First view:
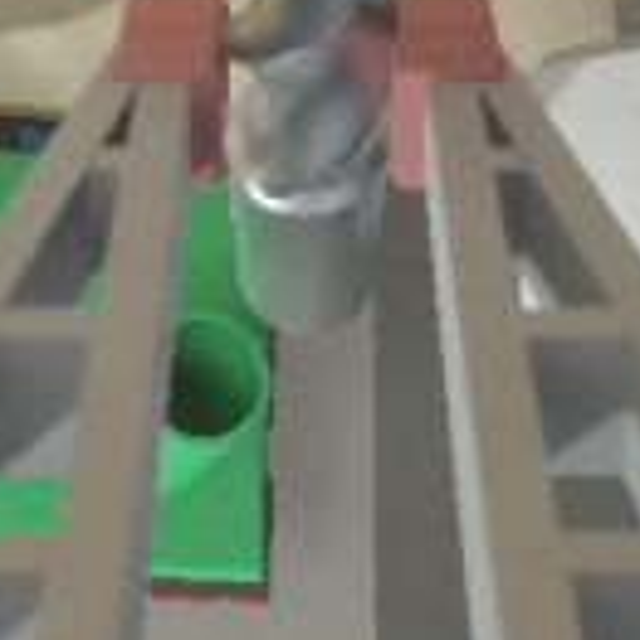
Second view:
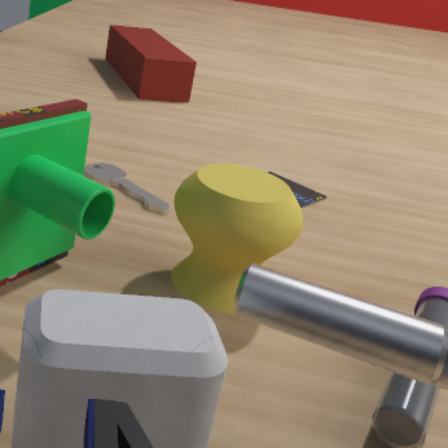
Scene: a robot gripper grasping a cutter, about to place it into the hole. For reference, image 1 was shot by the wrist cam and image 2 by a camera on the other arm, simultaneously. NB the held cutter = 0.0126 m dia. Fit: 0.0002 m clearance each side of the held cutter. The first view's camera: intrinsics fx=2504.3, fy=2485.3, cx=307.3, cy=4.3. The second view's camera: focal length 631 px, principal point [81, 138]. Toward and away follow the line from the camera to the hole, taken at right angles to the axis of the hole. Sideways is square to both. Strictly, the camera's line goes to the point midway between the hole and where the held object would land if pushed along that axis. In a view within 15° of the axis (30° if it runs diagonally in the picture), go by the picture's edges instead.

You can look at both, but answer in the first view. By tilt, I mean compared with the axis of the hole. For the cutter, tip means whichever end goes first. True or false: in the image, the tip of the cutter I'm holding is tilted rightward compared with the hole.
True
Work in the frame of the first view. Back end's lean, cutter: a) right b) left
b
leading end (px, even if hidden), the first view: [307, 272]
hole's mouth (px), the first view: [202, 378]
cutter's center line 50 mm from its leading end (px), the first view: [307, 99]
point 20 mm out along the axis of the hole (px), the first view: [246, 334]
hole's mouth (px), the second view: [97, 214]
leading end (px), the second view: [240, 287]
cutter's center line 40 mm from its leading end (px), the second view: [429, 352]
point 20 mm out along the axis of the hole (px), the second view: [156, 244]
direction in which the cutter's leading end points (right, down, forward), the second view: [-0.88, -0.24, 0.40]
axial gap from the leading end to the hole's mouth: 44.1 mm
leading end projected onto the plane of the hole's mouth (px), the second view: [97, 214]
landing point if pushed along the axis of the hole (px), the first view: [202, 377]
